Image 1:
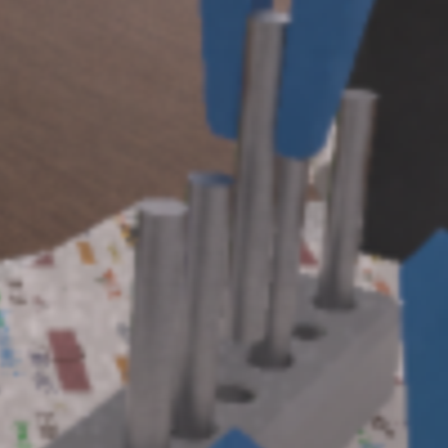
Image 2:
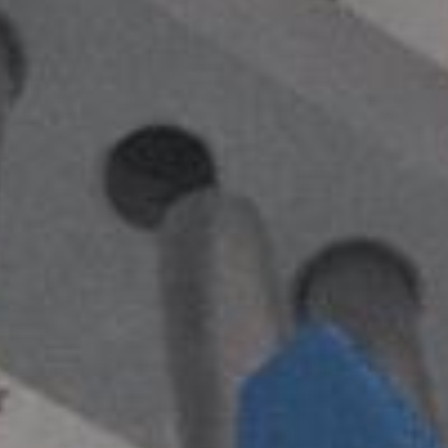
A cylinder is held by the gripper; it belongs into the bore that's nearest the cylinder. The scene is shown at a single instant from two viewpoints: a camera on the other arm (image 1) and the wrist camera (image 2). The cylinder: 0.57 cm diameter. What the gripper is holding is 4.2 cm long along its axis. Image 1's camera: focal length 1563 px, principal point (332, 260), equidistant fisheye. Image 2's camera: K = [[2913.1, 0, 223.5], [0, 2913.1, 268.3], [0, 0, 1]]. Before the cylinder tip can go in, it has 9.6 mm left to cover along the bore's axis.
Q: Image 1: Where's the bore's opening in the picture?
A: (231, 391)

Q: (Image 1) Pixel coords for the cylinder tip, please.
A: (243, 333)

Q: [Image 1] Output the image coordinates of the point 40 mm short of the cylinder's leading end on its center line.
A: (268, 33)

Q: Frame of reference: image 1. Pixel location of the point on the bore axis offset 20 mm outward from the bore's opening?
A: (244, 252)

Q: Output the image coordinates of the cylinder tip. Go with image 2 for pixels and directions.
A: (213, 242)

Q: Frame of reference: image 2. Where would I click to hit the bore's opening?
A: (160, 182)

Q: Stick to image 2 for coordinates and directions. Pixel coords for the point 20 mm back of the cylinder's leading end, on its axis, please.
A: (234, 419)

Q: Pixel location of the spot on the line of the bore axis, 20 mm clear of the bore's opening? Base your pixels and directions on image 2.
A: (164, 333)

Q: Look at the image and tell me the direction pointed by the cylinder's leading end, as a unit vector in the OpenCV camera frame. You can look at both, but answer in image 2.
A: [-0.05, -0.39, 0.92]

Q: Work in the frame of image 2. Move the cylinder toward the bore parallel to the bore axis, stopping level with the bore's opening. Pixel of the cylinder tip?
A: (208, 175)

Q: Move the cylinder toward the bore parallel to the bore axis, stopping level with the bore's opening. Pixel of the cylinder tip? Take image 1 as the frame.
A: (237, 399)

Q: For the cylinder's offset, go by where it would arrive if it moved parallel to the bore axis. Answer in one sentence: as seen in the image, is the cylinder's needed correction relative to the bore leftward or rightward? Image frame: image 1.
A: Its needed correction is leftward.

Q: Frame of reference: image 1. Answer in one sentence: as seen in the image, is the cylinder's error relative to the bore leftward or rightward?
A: Its error is rightward.
